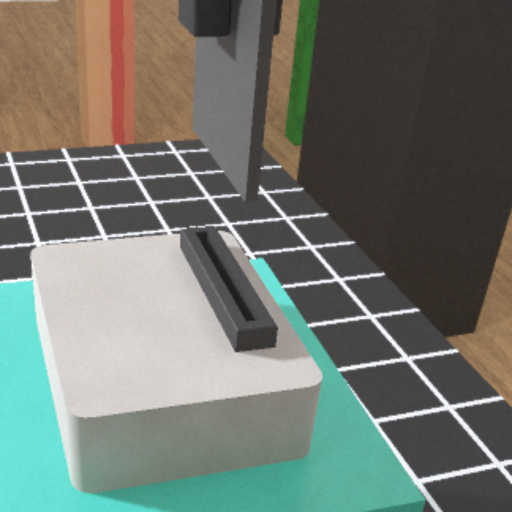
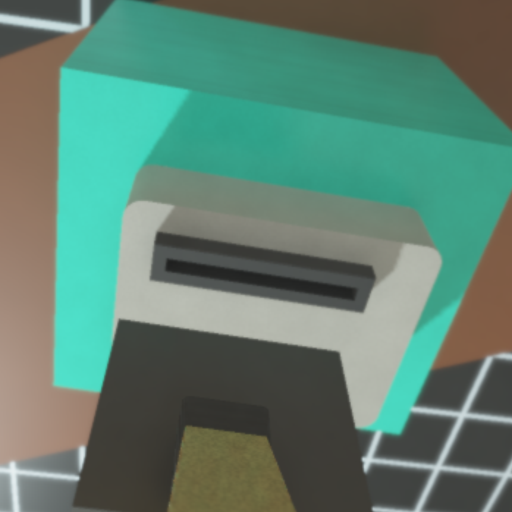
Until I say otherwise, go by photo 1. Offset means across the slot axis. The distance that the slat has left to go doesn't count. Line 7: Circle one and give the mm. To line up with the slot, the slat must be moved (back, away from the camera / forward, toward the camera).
Forward, toward the camera, 8.0 mm
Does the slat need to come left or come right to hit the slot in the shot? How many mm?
Right, 2.9 mm
